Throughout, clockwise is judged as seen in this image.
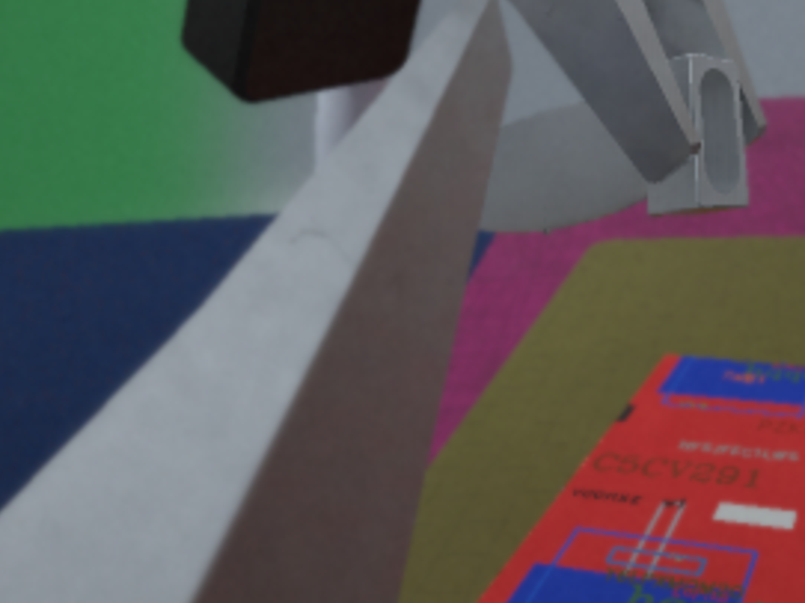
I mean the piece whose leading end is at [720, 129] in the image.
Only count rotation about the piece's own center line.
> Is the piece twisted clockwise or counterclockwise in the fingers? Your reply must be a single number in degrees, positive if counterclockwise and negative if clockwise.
-12

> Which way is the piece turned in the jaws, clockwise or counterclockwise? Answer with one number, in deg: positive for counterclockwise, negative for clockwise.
-12
